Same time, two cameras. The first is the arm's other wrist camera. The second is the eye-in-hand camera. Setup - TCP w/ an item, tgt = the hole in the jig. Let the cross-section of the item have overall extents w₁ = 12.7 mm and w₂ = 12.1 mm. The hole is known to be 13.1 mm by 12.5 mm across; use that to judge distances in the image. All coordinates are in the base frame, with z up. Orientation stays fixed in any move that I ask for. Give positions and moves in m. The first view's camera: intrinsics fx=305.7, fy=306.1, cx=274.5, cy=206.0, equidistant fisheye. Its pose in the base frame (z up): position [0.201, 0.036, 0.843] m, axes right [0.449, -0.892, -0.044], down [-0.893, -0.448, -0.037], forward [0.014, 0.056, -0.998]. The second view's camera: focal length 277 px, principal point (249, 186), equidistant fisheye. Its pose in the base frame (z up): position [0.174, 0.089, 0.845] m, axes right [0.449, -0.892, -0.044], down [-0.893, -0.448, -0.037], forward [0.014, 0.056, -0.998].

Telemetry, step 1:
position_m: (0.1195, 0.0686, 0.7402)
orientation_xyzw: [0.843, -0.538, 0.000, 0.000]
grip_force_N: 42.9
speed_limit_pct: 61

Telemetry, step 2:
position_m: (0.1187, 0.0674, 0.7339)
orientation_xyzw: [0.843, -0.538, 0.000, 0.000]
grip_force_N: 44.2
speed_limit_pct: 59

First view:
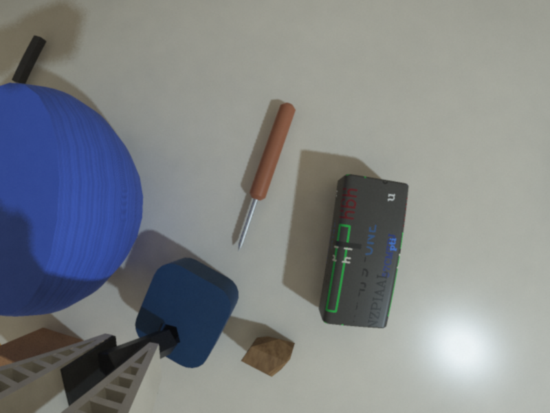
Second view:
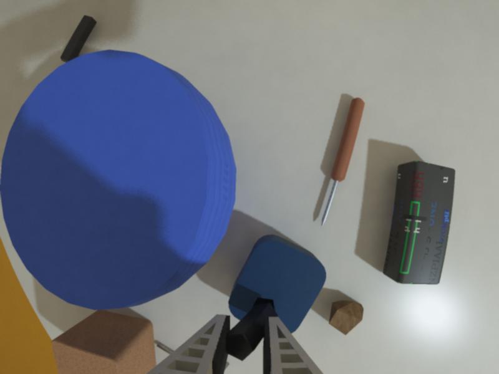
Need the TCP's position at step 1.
(0.1195, 0.0686, 0.7402)
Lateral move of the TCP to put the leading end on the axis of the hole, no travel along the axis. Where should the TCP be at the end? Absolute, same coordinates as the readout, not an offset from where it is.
(0.1194, 0.0688, 0.7339)
